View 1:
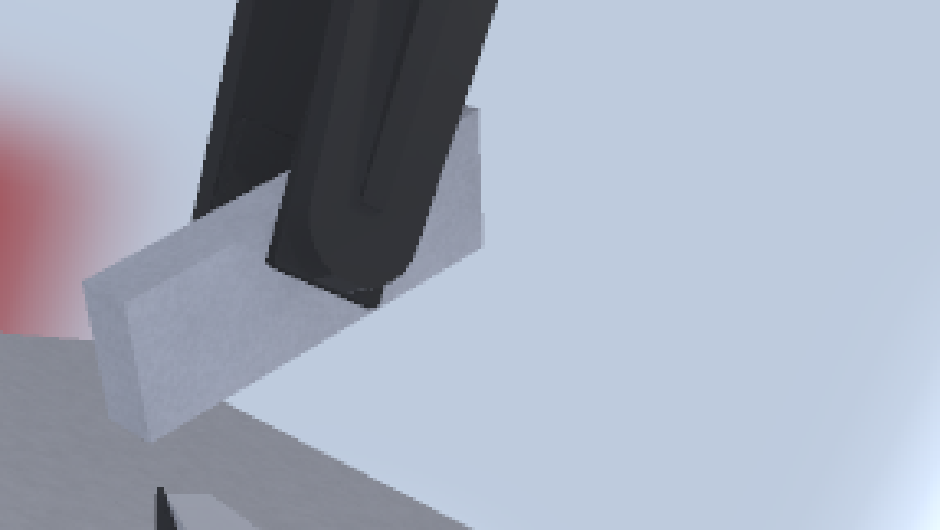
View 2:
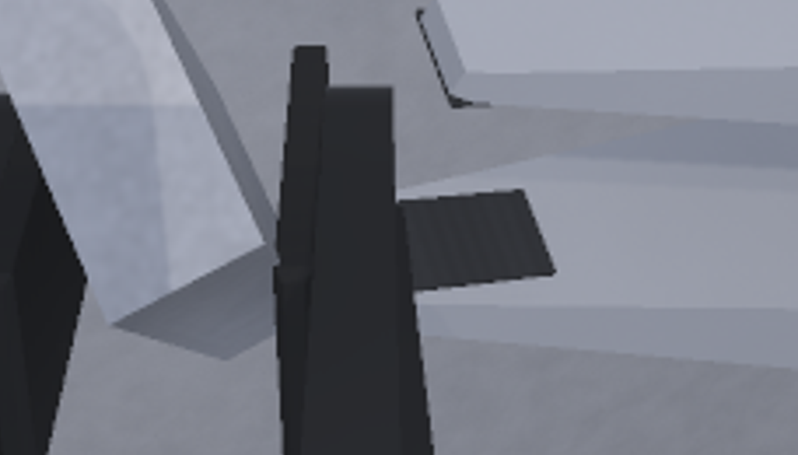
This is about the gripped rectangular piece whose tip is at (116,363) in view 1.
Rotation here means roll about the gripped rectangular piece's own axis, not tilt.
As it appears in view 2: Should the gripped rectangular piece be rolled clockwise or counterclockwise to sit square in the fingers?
clockwise

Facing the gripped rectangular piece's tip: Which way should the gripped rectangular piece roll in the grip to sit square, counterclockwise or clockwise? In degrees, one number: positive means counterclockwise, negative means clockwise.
26

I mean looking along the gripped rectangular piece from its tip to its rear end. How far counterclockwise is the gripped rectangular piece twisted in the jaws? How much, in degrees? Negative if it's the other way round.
-26
